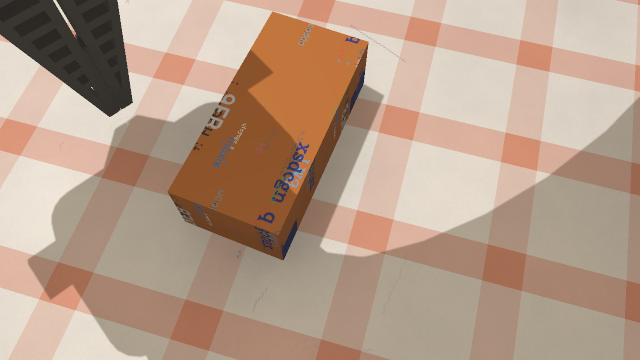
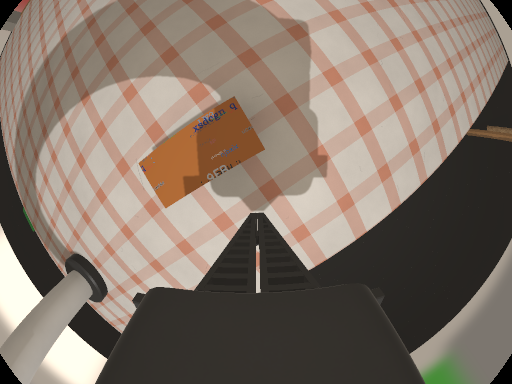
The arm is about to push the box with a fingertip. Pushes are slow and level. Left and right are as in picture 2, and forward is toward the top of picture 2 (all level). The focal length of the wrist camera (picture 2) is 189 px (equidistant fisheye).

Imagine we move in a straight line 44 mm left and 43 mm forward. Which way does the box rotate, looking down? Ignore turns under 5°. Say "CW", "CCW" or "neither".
CW
